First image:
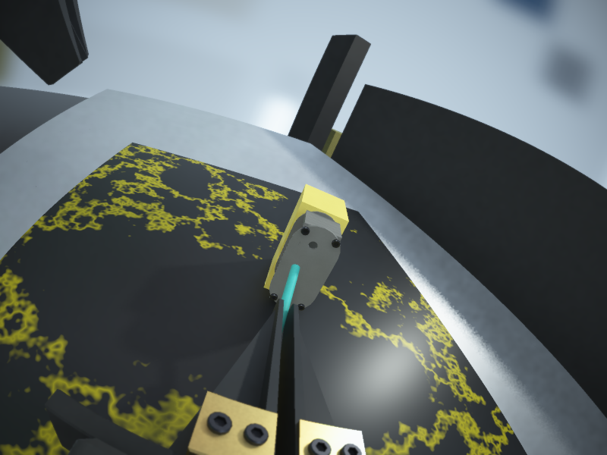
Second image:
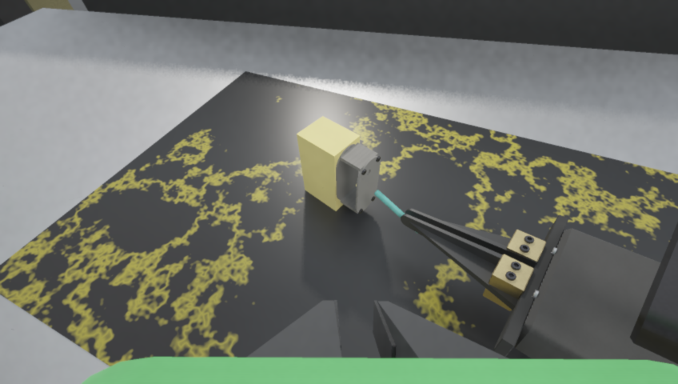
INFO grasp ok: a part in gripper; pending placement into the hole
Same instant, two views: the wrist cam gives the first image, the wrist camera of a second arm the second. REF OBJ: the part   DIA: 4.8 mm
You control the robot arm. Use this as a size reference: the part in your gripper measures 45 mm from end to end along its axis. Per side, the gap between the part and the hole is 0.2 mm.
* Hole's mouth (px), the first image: (313, 245)
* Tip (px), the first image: (295, 266)
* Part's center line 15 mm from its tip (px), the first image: (289, 288)
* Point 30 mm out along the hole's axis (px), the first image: (310, 275)
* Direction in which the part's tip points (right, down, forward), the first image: [0.19, -0.63, 0.75]
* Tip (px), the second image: (375, 191)
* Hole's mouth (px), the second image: (368, 172)
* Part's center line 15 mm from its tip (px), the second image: (390, 204)
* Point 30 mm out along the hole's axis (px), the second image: (401, 191)
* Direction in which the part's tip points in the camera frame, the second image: [-0.72, -0.67, 0.18]
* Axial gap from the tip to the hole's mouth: 11.7 mm
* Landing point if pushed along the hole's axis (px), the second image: (363, 184)
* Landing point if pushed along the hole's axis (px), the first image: (297, 256)

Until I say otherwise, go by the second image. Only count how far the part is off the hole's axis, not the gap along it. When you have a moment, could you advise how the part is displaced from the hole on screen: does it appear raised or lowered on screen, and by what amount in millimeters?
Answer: Lowered, 10.1 mm

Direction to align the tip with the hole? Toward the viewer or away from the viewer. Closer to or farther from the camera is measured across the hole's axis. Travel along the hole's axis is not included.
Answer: Toward

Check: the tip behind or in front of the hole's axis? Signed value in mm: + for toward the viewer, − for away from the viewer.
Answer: -4.5

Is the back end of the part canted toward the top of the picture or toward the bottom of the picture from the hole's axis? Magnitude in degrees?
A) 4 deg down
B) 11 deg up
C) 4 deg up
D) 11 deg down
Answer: D

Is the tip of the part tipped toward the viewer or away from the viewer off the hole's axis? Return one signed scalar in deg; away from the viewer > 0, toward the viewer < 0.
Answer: -14

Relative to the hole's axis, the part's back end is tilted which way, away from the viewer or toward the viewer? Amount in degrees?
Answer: Away, 14 deg

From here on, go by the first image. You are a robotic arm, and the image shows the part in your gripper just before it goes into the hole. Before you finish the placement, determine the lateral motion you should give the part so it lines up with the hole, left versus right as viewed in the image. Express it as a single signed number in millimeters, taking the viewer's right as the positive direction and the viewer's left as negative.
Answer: +7.8 mm
